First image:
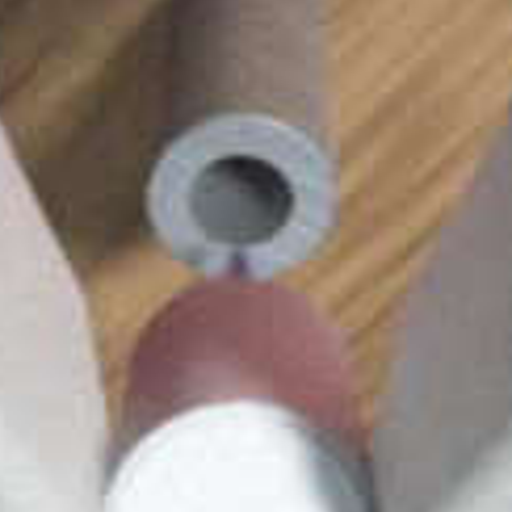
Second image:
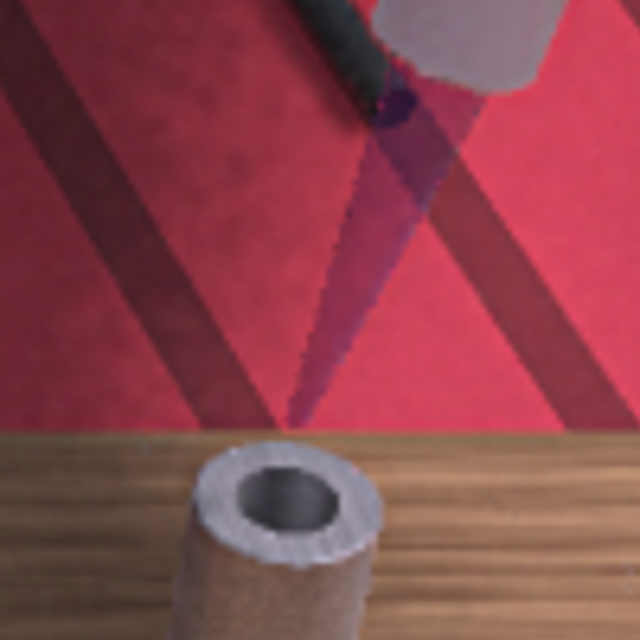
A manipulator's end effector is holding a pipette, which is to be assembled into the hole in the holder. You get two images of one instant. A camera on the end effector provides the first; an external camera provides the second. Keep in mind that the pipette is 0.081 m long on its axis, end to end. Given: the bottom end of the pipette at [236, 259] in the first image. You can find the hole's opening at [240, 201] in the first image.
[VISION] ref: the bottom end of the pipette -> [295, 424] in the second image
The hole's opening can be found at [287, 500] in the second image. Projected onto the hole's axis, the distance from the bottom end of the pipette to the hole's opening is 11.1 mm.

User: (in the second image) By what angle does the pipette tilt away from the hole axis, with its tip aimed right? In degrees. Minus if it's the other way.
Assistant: -11

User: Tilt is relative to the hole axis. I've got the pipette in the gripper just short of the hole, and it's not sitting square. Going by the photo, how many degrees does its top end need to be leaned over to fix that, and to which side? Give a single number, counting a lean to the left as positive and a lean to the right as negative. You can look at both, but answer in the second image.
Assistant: 11°

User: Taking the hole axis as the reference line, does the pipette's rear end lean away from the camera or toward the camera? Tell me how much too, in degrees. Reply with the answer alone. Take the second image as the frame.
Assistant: away, 15°

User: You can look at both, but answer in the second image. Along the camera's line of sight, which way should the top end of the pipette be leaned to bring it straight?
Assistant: Toward the camera

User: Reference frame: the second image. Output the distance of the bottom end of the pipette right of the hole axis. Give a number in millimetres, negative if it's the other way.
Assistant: -0.6
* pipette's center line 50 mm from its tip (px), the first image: [239, 399]
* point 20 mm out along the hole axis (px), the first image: [237, 299]
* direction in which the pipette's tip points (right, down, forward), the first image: [-0.08, -0.39, 0.92]
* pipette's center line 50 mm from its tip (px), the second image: [467, 12]
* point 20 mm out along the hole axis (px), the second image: [313, 358]
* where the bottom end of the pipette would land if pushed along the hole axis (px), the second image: [281, 502]
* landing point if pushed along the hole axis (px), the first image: [238, 207]

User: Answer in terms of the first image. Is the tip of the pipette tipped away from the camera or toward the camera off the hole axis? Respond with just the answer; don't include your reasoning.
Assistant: away

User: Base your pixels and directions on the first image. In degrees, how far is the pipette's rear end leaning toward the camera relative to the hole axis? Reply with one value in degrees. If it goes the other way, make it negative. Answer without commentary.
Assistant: +18
